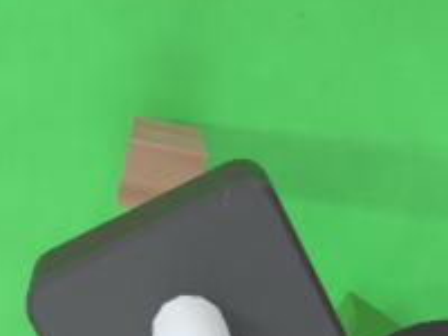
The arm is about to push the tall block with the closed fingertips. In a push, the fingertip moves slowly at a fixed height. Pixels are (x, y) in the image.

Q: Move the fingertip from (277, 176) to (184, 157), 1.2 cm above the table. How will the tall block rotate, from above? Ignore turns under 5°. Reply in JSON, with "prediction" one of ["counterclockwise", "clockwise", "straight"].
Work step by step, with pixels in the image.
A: In the image, it goes mostly left.
The center of mass is at (161, 163). Projected to the push's height, it's at (161, 153).
The push's line passes through the center of mass.
Pushing left, through the center of mass, slides it with almost no turn.
Answer: {"prediction": "straight"}
